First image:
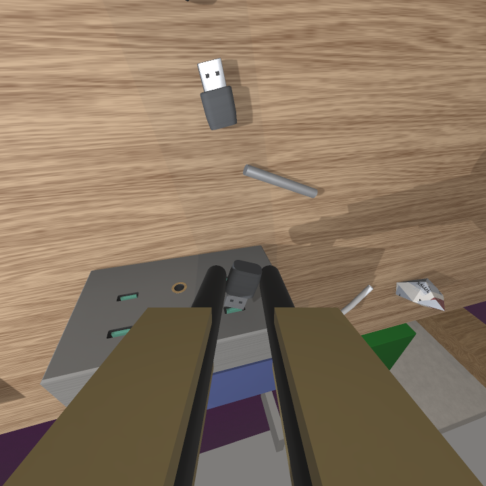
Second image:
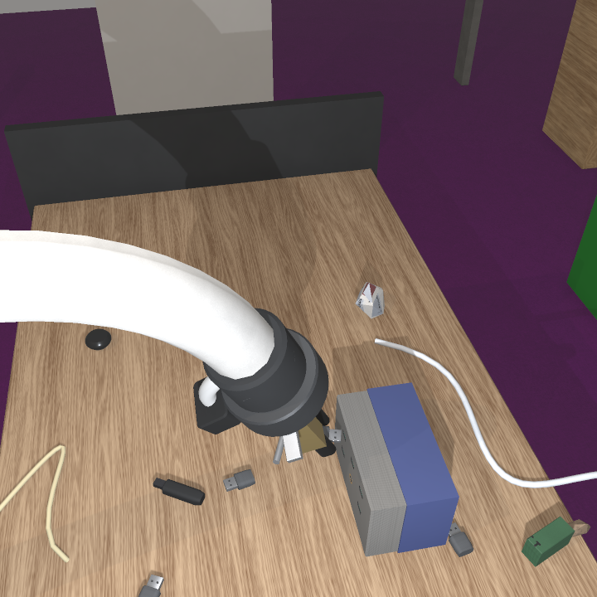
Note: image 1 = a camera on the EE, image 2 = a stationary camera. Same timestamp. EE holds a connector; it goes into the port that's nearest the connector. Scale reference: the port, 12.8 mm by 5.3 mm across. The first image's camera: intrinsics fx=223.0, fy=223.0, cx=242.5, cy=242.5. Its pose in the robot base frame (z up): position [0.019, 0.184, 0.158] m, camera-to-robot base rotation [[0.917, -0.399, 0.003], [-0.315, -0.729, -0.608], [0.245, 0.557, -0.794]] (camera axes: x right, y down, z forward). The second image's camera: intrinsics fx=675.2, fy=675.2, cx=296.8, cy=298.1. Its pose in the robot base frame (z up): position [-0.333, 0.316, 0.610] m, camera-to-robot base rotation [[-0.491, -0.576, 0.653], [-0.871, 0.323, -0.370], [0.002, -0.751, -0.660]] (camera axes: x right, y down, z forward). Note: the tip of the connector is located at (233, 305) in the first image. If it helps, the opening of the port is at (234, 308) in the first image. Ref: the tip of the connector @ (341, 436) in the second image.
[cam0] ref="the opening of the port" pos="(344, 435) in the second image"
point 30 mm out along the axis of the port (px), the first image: (233, 271)
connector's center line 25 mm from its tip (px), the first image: (245, 273)
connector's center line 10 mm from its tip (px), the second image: (330, 435)
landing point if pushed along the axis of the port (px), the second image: (344, 435)
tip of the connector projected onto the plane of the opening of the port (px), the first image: (233, 308)
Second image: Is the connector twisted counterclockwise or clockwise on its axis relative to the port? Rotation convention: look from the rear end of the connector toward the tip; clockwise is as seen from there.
clockwise
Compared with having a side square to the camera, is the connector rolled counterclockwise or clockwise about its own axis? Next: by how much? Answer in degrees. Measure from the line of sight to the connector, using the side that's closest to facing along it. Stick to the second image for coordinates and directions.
Hard to tell from this view: probably between 1 degree clockwise and 37 degrees counterclockwise. A closer look or another angle would help.
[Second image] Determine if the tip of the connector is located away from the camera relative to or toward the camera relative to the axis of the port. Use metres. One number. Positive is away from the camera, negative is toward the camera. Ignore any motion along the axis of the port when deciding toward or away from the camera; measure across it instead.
0.000
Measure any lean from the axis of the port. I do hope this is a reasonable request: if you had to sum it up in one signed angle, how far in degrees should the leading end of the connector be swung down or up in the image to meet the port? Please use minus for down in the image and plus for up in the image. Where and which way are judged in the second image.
+14°
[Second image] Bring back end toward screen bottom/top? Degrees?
Toward screen bottom, 14°
